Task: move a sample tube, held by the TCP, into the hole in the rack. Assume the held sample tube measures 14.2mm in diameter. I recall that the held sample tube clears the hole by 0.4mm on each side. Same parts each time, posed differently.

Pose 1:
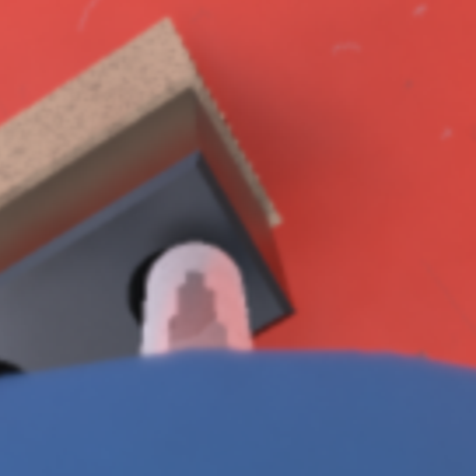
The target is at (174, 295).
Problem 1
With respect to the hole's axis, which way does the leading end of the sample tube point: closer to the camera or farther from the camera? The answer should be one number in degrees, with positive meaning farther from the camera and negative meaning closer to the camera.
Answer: 1

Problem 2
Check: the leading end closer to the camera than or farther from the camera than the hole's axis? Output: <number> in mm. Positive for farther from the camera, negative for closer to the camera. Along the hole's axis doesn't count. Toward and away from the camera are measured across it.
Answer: -3.2

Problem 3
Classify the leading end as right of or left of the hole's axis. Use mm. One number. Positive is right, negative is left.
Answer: 3.1

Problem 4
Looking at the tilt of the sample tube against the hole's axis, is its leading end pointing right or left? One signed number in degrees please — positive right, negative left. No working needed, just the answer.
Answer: 1
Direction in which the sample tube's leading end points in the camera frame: [0.01, -0.43, 0.90]
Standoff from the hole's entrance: 8.4 mm

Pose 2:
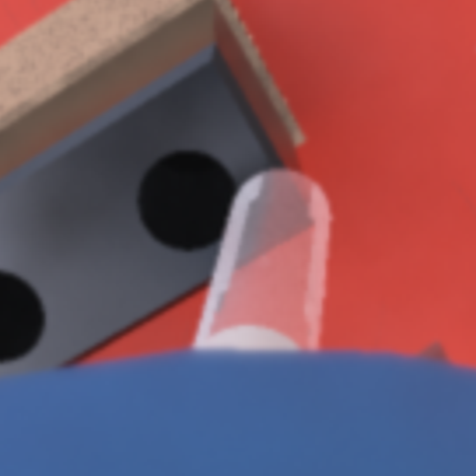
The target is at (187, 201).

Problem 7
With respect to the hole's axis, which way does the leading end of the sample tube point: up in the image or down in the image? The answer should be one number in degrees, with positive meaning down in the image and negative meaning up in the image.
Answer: -5

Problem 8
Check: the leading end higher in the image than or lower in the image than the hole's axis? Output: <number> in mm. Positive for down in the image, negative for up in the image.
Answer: 1.3

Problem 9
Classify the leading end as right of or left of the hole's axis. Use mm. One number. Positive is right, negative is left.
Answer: 13.5

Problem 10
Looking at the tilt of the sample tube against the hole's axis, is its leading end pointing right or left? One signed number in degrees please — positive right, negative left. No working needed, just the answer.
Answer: 6
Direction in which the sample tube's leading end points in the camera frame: [0.13, -0.53, 0.84]

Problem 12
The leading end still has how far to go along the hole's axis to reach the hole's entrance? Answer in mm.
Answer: Unclear when looking along the axis: about 0 to 8 mm. A side view would settle it.

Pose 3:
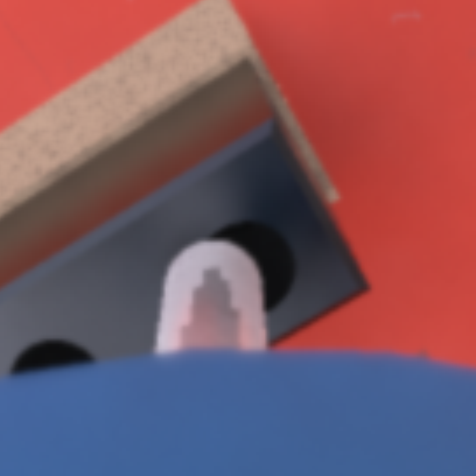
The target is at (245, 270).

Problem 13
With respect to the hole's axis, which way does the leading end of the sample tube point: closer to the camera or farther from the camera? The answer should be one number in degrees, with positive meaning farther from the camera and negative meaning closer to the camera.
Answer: 1

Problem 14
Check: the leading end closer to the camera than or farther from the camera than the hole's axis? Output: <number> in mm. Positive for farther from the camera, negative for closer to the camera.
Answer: 1.1

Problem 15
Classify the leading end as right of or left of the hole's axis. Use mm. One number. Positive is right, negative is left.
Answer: -5.2

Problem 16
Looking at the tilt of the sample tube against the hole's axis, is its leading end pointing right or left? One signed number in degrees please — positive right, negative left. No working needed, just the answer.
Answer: 2
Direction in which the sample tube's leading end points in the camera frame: [0.04, -0.44, 0.90]
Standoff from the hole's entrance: 1.4 mm

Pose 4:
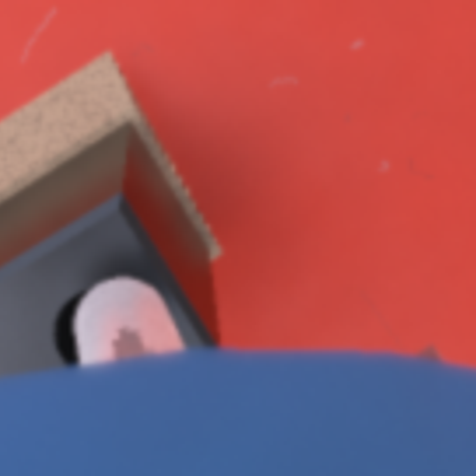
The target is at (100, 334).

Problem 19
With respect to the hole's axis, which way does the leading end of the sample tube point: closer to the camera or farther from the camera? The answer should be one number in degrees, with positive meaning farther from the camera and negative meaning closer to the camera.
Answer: 4

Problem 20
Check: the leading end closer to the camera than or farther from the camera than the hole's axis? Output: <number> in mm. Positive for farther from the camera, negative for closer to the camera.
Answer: -4.9

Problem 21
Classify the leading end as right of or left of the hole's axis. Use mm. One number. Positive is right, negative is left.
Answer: 3.1

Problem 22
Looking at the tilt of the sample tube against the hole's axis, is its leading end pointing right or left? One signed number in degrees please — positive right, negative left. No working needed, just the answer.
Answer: -5
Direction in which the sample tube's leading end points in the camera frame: [-0.10, -0.39, 0.92]
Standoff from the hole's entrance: 8.6 mm

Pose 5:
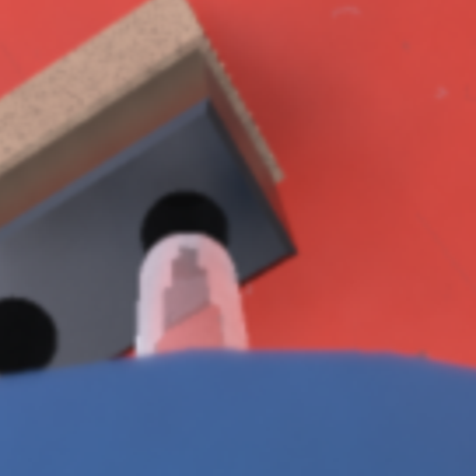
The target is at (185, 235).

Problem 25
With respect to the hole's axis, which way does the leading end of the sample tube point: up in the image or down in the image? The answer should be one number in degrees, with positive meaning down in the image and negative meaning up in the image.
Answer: 0

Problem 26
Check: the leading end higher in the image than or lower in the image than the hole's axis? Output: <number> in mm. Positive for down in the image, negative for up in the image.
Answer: 0.0

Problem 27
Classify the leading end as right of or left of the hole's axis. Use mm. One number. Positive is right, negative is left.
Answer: 0.0

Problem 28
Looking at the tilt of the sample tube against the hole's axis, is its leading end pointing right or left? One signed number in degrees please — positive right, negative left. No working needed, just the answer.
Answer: 0
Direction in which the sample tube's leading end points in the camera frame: [0.00, -0.45, 0.89]

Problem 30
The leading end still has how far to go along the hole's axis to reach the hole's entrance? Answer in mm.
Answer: Unclear when looking along the axis: about 7 to 31 mm. A side view would settle it.

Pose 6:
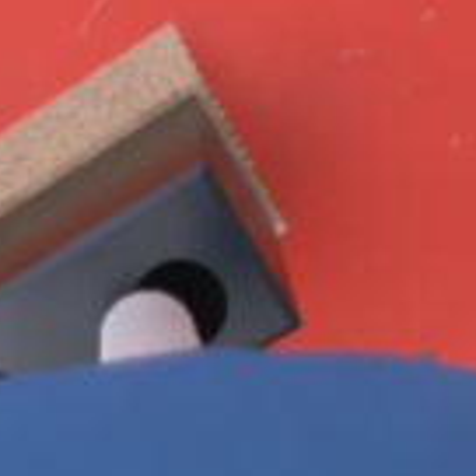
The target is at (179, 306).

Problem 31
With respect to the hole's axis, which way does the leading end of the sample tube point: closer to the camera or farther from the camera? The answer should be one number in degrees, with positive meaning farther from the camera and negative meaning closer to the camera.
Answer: 5

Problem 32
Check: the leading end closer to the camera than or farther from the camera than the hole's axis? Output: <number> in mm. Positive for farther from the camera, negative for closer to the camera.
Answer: 3.4

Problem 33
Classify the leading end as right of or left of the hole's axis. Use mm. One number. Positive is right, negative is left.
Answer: -4.9

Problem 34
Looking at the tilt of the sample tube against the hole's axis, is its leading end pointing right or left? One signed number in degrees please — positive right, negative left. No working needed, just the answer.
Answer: -3
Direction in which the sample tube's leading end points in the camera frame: [-0.06, -0.36, 0.93]
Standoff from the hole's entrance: 4.2 mm

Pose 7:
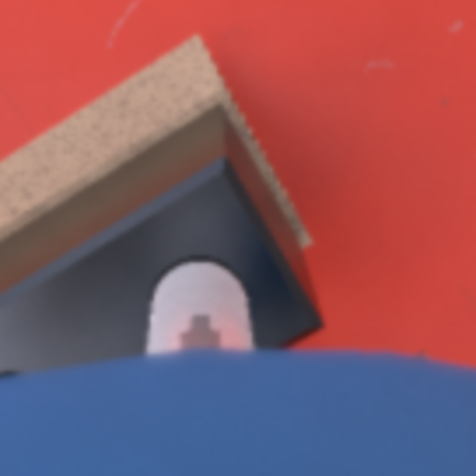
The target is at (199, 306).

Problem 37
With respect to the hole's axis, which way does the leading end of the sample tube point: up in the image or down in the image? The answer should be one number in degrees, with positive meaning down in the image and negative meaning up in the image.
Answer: 0

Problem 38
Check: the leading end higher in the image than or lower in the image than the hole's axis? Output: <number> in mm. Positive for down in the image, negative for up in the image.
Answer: 0.1

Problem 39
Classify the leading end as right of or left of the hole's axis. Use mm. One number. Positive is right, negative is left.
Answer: 0.1

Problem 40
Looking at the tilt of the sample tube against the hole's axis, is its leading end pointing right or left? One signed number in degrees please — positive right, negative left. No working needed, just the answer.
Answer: 0
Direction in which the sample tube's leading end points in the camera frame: [0.02, -0.41, 0.91]

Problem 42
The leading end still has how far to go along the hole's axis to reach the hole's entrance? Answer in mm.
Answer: Unclear when looking along the axis: about 0 to 5 mm. A side view would settle it.

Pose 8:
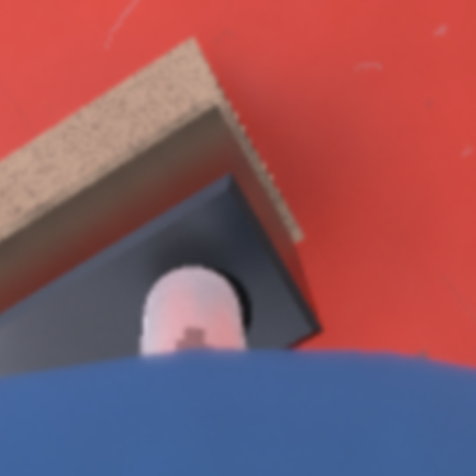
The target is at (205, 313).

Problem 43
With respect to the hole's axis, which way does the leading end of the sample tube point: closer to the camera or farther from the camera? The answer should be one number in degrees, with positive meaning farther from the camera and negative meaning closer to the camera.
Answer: 3

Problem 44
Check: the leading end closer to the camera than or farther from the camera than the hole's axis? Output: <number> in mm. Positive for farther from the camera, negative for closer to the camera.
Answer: -4.0

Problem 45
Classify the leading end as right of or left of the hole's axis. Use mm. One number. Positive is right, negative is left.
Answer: -2.1

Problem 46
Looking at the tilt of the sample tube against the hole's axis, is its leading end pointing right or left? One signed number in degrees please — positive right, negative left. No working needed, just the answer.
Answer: 0
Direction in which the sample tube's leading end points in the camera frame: [0.01, -0.40, 0.92]
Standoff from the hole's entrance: 12.1 mm
